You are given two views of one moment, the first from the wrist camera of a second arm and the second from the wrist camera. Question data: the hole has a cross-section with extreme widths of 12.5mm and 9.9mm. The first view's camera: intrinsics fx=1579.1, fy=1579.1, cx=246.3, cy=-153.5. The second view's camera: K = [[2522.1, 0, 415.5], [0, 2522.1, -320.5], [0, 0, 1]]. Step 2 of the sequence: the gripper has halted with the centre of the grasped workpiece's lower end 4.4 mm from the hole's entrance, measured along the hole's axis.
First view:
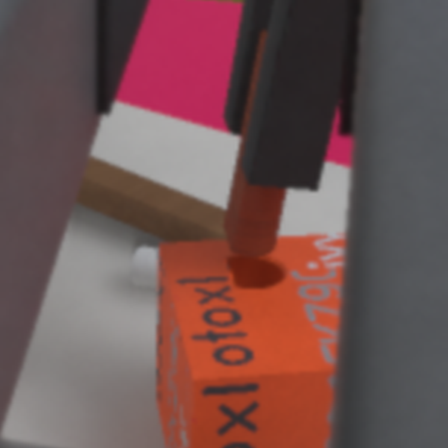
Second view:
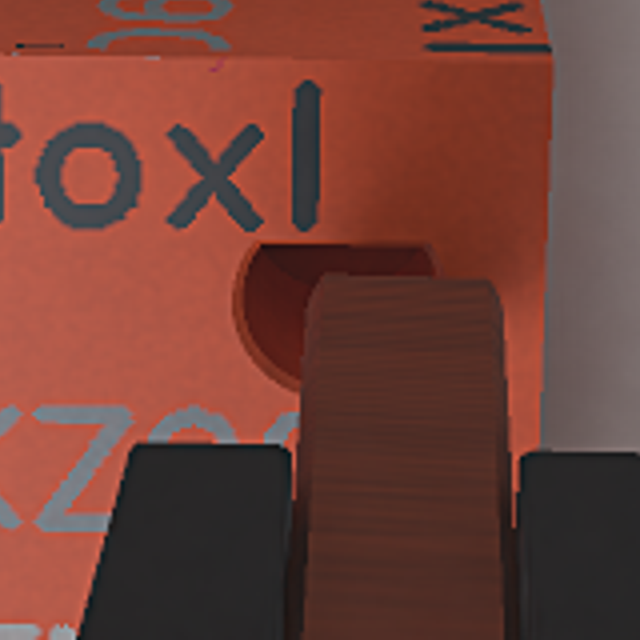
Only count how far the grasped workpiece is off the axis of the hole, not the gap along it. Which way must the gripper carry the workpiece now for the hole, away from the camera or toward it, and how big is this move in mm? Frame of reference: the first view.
Toward the camera, 3.7 mm.
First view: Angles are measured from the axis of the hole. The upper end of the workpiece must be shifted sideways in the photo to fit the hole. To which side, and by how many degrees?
Left, 9°
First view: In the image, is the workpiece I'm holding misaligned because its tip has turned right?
No
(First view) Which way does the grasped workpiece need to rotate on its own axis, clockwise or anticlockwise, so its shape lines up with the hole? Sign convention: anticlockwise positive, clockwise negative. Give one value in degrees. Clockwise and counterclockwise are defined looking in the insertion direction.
0
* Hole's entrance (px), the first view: (251, 270)
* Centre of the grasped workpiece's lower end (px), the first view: (244, 240)
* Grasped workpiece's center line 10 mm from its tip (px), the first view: (254, 193)
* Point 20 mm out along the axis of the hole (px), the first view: (254, 174)
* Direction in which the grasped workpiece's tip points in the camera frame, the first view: [-0.18, 0.96, 0.23]
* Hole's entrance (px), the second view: (340, 302)
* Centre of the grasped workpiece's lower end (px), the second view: (404, 324)
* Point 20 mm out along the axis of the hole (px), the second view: (340, 467)
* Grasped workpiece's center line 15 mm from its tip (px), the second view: (403, 484)
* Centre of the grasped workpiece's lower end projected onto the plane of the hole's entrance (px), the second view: (403, 292)
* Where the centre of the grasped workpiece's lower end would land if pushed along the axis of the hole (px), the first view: (243, 261)
